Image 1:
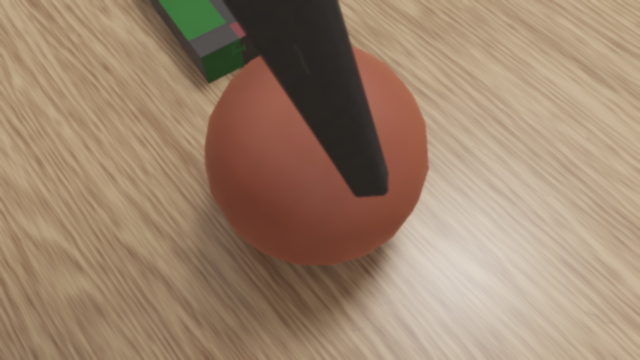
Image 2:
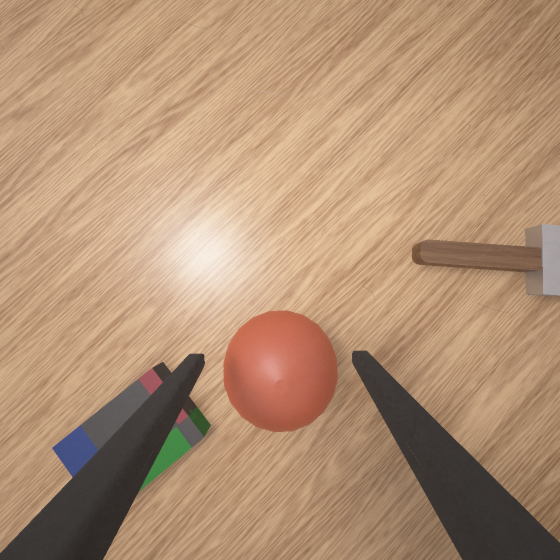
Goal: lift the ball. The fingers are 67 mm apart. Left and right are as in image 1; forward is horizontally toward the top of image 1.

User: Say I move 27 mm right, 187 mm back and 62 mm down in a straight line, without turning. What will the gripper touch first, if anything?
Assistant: Nothing
